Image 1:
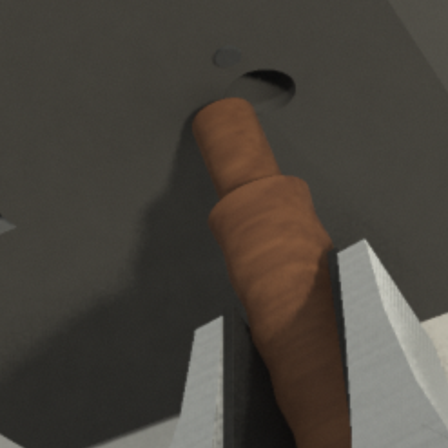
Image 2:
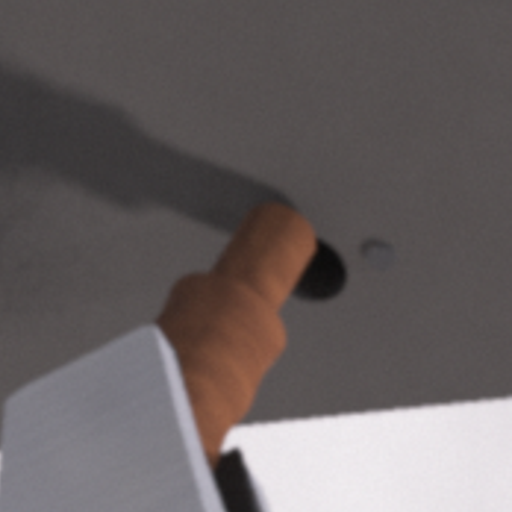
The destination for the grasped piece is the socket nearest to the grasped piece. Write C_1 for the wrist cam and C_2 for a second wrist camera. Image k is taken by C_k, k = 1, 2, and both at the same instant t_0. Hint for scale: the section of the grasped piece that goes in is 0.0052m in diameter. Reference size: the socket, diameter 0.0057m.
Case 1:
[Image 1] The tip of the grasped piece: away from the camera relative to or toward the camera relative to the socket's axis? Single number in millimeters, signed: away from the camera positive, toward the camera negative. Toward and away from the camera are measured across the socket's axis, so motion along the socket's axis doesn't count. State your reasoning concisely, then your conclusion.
Image 1: tip at (222, 117), socket at (260, 92)
Image 2: tip at (281, 230), socket at (307, 268)
Let g be the gap along the axis, d the offset away from image 1's camera, and s the offset to the right in image 1
s ≈ -3.3 mm
In image 1 it looks 1.3 mm out along the axis: 0.78 g + 0.63 d + 0.01 s = 1.3
In image 2 it looks -2.8 mm across the axis (right is positive): -0.89 d + 0.46 s = -2.8
Solving: g = 0.5 mm, d = 1.4 mm
Answer: 1.4

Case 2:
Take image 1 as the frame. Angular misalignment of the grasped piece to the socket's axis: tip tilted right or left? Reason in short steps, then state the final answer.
Tip at (222, 117)
20 mm back along its center line: (310, 332)
If it were straight, that would be at (259, 334)
The difference has a component of 50.7 px right
At about 13.92 px/mm, that's 50.7 / 13.92 = 3.6 mm
Its tail end leans asin(3.6 / 20) = 10° that way, so its tip points left
Answer: left

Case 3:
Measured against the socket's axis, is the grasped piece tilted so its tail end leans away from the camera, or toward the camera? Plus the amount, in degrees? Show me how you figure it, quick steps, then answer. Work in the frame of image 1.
If it were straight, the grasped piece would be seen about 52° from end-on
It's seen about 58° from end-on
Its tail end leans 58 - 52 = 6° away from the camera, so its tip points toward the camera
Answer: away, 6°
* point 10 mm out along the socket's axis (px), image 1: (279, 195)
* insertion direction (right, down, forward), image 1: [-0.17, -0.80, 0.57]
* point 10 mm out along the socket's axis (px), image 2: (257, 352)
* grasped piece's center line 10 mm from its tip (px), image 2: (218, 331)
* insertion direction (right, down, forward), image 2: [0.47, -0.52, 0.71]
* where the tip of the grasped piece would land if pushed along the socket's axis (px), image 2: (284, 225)
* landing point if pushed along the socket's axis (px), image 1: (221, 111)
